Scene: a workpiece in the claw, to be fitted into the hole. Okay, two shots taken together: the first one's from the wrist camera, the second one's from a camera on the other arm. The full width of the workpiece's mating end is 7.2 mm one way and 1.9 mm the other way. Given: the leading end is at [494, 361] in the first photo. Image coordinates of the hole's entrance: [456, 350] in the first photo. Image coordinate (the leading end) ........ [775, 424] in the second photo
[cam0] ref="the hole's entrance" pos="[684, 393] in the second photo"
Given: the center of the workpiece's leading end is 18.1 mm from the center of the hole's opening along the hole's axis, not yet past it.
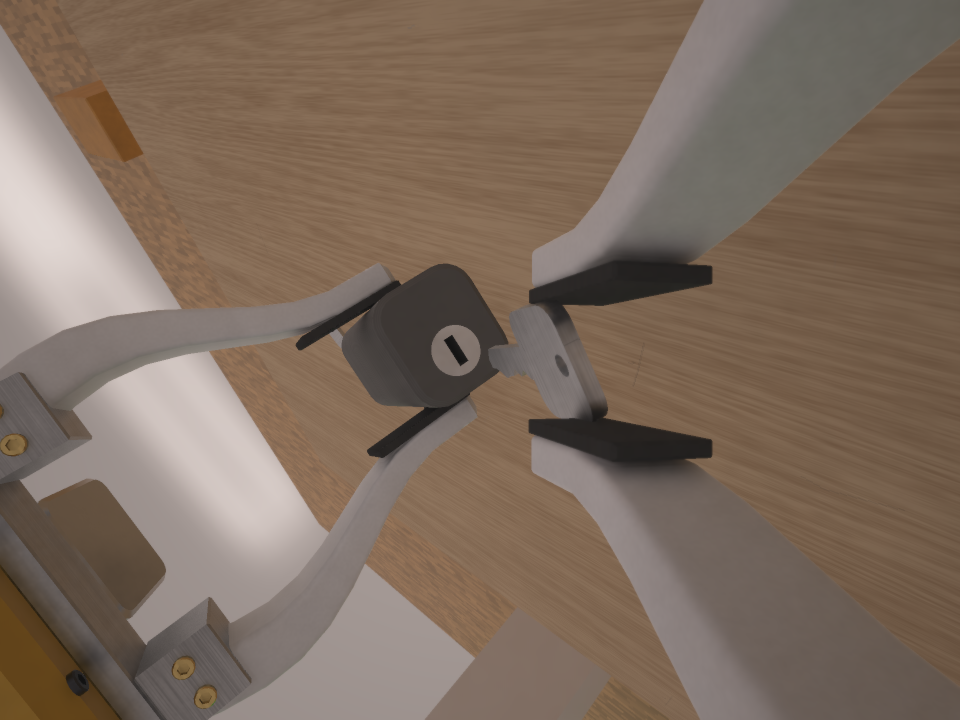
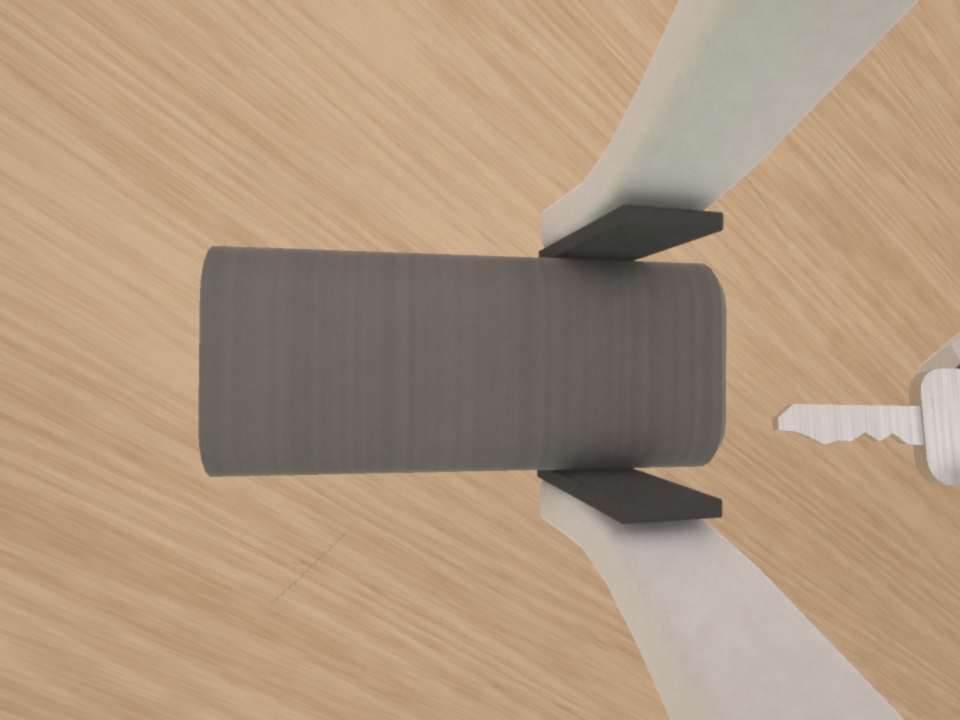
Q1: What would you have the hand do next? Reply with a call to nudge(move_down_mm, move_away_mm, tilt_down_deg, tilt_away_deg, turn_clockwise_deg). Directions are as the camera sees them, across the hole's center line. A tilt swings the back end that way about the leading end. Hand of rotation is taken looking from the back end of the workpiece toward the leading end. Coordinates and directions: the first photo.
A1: nudge(-4.8, -2.8, -3, 5, -8)

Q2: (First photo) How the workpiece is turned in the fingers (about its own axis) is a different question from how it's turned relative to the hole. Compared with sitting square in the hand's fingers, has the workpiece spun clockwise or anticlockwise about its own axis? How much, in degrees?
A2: 26° anticlockwise
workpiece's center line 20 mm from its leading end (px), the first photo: [522, 361]
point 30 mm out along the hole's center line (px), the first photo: [496, 338]
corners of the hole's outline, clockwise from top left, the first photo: [443, 340], [452, 334], [468, 360], [460, 366]
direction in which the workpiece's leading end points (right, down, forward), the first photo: [-0.26, 0.00, 0.97]
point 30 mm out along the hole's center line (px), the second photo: [838, 393]
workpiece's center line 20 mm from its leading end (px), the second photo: [881, 425]
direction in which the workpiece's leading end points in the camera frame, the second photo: [-1.00, -0.02, -0.06]
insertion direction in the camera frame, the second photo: [-0.99, -0.01, -0.16]
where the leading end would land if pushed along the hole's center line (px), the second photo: [681, 425]
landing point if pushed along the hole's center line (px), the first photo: [470, 366]

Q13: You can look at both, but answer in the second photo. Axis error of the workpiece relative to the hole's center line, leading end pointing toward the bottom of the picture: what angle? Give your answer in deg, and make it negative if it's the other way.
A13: -1

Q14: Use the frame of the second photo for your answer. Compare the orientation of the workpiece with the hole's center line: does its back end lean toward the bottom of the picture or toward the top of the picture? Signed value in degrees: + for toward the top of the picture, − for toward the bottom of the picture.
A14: -1
